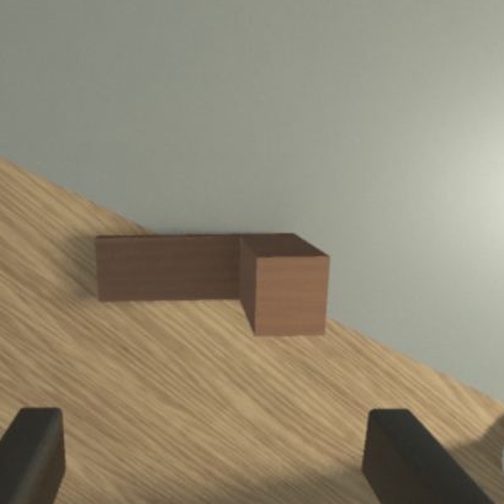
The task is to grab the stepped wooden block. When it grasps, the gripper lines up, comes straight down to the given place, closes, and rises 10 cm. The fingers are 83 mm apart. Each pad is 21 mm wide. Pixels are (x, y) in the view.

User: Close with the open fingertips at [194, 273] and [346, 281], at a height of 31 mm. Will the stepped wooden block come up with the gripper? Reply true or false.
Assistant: true
